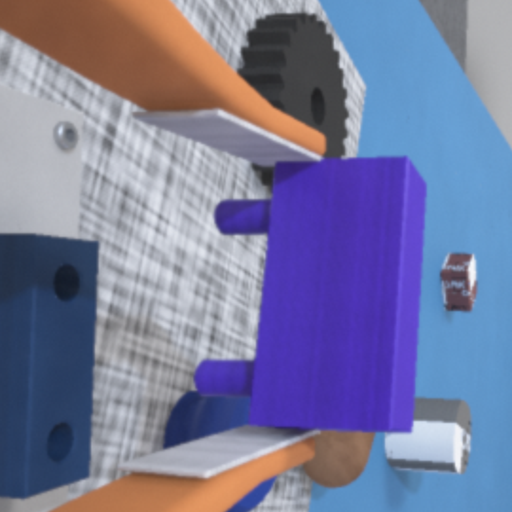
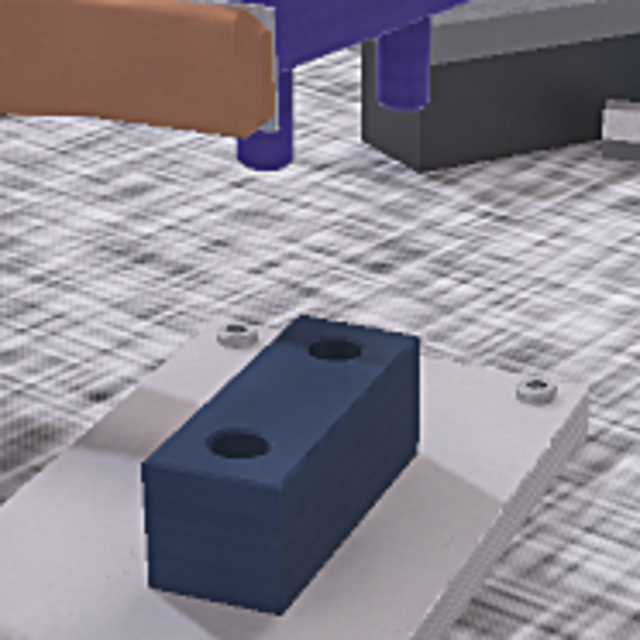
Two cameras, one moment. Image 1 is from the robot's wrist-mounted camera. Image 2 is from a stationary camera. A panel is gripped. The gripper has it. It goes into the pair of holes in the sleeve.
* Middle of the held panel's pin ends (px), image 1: (211, 295)
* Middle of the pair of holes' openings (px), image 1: (65, 362)
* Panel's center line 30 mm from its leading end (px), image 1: (395, 295)
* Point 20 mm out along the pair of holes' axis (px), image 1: (178, 368)
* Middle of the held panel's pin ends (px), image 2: (337, 133)
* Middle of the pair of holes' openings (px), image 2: (289, 393)
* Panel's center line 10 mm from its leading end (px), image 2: (337, 35)
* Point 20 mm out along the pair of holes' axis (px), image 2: (285, 211)
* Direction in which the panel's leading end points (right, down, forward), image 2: [-0.08, 0.82, 0.56]
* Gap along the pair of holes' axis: 25 mm
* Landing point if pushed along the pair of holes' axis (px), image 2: (338, 353)
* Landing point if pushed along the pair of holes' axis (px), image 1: (72, 291)
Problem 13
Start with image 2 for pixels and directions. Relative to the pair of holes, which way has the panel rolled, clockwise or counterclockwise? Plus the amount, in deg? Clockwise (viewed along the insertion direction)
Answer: Clockwise, 11.5 deg
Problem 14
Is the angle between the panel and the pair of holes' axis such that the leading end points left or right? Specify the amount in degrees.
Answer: Left, 0.6 deg
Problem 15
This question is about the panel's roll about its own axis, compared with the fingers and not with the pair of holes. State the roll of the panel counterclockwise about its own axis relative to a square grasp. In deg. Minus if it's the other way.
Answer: -11.5
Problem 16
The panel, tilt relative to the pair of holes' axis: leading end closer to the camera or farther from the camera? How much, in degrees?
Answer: Closer, 1.3 deg
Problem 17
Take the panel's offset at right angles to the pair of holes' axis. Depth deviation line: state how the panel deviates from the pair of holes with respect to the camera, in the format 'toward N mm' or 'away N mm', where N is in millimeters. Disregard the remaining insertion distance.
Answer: away 10 mm
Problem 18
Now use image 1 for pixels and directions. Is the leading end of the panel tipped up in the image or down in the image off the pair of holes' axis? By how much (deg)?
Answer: Down, 1.4 deg
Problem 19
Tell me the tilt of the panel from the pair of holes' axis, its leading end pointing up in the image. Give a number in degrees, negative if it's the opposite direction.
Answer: -1.4
